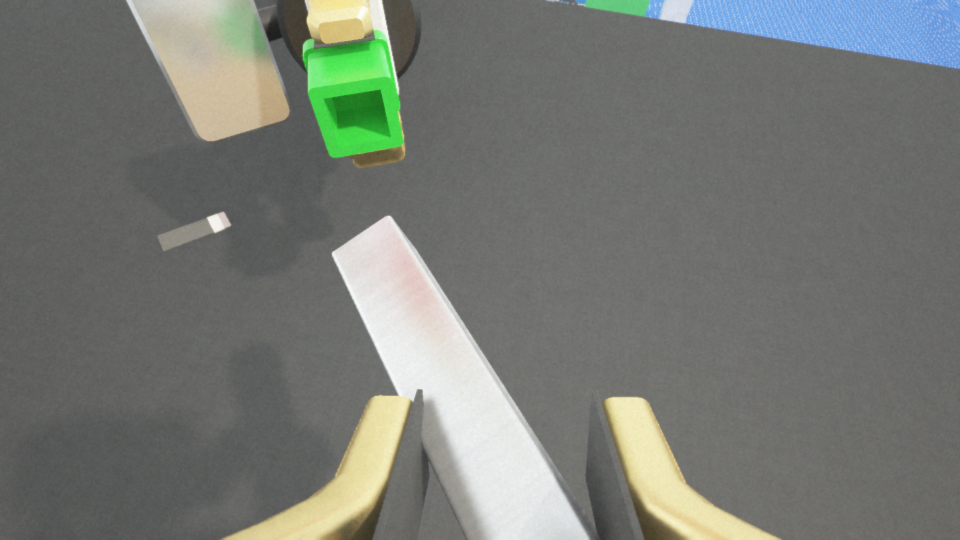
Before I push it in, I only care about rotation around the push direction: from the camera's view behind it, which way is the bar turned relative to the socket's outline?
Counterclockwise
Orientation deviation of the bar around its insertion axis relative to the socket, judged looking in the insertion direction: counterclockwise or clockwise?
counterclockwise
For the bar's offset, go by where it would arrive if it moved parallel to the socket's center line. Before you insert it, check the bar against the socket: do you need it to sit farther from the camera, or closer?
Closer
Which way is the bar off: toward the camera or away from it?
Away from the camera, 2 mm.
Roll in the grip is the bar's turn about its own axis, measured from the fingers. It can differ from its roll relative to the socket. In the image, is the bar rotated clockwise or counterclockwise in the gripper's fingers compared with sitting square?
counterclockwise
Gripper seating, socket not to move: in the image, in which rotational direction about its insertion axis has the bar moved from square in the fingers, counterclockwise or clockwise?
Counterclockwise
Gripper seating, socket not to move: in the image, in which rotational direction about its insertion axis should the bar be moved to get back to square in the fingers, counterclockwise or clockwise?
Clockwise
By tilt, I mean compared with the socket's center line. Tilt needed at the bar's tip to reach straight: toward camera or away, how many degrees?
Toward, 2°
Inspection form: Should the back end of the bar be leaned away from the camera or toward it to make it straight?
The back end should be leaned 2° away from the camera.
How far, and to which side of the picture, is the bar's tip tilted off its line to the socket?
15° to the left
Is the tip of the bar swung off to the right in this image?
No.
